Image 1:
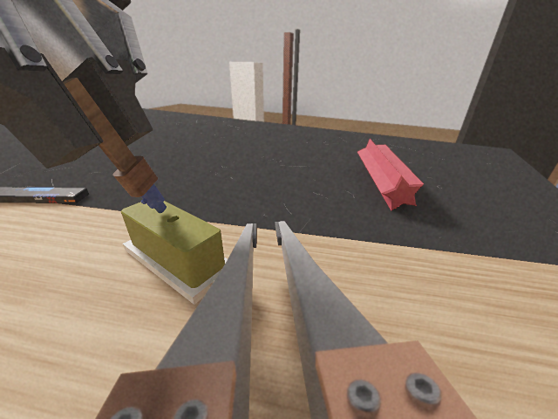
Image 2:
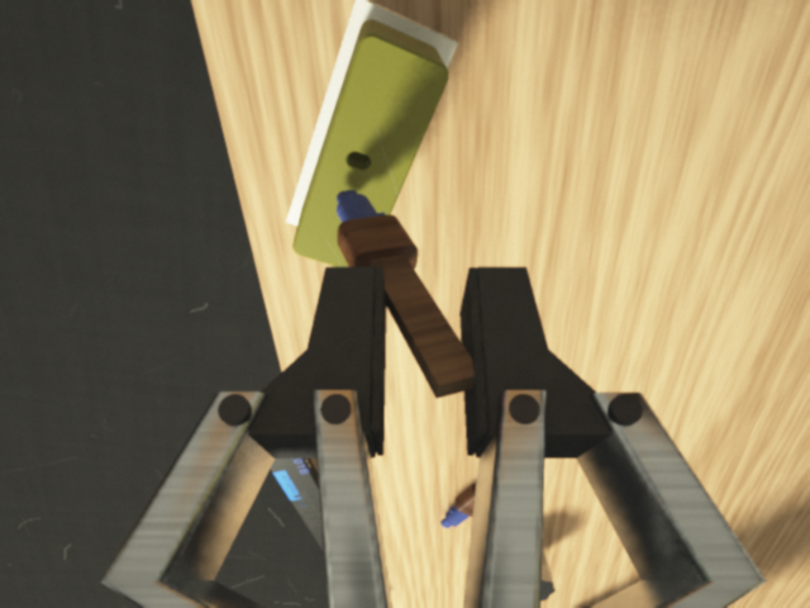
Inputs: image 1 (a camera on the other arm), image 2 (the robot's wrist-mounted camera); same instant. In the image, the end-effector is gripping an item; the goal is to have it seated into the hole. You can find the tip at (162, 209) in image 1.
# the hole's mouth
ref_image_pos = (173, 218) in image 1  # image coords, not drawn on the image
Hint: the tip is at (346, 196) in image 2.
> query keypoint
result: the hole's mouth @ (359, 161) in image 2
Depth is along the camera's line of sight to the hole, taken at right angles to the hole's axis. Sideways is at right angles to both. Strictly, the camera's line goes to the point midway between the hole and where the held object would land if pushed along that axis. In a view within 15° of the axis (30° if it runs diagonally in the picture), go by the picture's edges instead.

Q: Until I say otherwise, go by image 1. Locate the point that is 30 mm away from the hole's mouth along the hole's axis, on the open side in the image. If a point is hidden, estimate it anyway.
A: (159, 160)
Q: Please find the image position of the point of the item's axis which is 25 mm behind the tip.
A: (132, 170)
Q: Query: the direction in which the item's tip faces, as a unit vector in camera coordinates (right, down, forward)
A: [0.18, 0.67, 0.72]
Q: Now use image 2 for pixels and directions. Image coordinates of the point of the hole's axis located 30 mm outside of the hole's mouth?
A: (356, 217)
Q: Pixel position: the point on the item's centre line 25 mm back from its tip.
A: (382, 255)
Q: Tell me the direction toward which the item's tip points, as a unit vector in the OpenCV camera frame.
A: [-0.37, -0.63, 0.68]
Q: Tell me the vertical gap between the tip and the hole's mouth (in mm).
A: 2.3
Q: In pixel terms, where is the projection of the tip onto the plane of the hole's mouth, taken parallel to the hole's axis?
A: (347, 192)
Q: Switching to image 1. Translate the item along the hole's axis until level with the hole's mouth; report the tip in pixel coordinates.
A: (163, 213)
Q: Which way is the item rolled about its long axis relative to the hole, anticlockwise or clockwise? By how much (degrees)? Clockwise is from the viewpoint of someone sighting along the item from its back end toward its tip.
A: 18.7° anticlockwise
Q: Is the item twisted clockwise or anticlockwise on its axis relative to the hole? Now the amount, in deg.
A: 18.7° anticlockwise
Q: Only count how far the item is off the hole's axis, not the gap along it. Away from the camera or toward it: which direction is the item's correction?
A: Toward the camera.
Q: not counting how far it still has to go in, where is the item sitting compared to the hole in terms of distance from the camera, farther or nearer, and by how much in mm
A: farther, 7.6 mm
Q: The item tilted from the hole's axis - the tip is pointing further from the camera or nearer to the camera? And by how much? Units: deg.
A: 9.5° further
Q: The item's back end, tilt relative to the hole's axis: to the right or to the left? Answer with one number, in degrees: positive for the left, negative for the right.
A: +17.4
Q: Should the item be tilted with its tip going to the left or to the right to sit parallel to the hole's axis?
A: Left
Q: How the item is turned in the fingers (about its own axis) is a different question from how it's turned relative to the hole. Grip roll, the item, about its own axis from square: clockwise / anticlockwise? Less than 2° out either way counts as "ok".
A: Clockwise
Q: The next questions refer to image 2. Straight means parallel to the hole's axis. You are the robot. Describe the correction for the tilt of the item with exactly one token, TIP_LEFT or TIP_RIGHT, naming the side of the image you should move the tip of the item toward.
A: TIP_RIGHT
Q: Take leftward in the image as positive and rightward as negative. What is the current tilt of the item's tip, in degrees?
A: 19.1°
